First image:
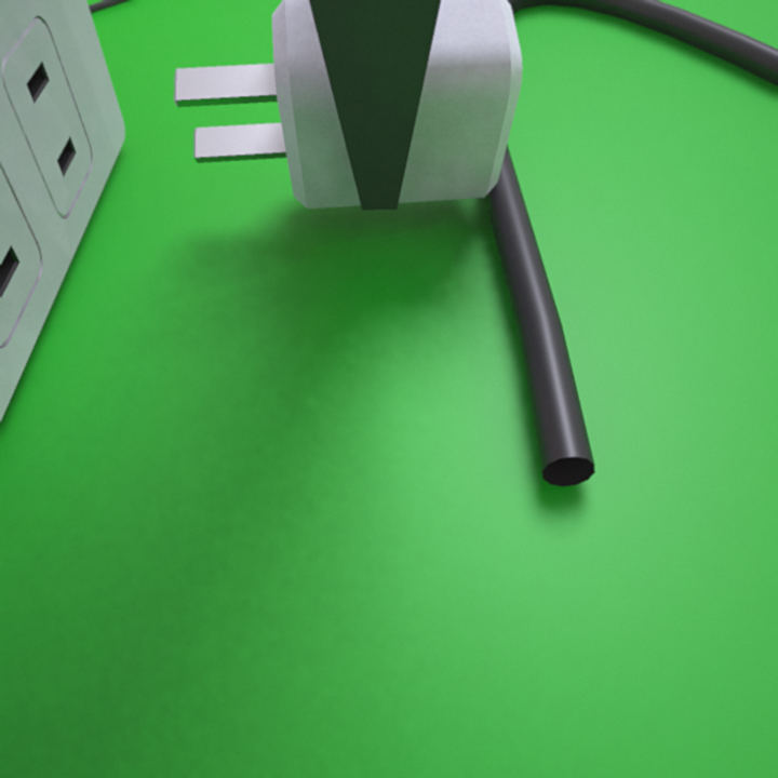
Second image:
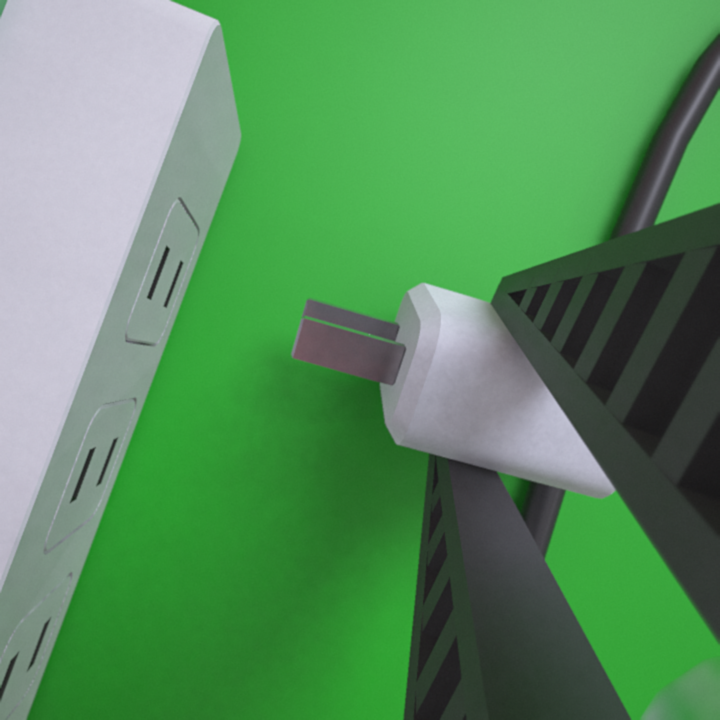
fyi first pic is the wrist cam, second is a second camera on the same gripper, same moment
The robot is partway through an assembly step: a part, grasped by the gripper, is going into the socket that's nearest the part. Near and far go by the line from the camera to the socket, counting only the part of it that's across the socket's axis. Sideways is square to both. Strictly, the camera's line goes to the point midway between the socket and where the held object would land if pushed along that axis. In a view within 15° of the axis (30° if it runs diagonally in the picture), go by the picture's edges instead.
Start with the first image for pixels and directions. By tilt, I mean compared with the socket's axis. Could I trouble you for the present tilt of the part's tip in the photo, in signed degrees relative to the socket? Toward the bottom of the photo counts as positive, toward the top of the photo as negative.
+2°

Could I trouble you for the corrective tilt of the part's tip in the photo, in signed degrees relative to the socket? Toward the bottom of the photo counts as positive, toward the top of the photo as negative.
-2°

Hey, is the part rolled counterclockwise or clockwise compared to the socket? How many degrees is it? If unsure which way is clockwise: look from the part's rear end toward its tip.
counterclockwise, 19°

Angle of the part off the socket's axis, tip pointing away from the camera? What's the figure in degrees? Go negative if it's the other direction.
-4

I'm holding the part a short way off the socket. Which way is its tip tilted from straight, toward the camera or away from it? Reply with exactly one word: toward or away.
toward

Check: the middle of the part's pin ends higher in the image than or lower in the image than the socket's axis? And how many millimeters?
0 mm

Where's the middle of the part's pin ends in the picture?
(185, 118)

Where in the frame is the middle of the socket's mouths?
(53, 120)

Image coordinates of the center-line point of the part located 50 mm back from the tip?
(488, 101)

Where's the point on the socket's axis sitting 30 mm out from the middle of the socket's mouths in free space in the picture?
(238, 117)

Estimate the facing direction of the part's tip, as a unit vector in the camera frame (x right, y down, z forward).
[-1.00, 0.08, -0.05]

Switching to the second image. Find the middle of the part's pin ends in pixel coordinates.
(299, 325)

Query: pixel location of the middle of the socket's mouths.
(166, 278)

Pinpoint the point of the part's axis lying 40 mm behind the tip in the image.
(537, 393)

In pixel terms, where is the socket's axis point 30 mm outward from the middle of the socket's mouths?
(351, 346)

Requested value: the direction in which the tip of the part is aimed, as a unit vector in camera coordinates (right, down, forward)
[-0.96, -0.27, -0.10]

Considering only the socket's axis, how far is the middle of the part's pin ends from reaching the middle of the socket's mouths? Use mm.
21 mm

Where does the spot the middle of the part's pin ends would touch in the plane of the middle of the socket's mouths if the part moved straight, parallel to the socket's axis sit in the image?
(167, 277)

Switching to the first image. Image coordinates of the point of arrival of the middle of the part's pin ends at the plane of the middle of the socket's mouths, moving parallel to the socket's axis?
(54, 120)
